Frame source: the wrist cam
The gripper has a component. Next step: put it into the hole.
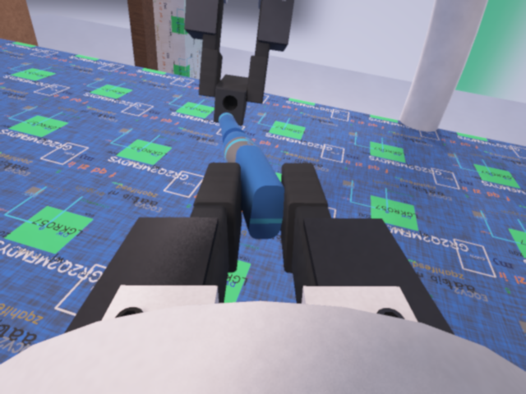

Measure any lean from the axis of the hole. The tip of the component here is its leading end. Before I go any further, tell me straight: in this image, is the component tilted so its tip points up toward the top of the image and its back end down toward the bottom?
Yes
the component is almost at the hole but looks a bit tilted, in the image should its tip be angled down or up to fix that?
its tip should be angled down.
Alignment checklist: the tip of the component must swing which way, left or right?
right
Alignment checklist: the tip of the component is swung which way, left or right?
left
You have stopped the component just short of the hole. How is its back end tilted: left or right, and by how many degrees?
Right, 13°
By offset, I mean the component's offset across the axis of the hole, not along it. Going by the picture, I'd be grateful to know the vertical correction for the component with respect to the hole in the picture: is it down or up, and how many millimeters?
Up, 3.8 mm
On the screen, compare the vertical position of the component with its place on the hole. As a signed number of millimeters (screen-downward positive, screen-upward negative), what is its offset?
+3.8 mm
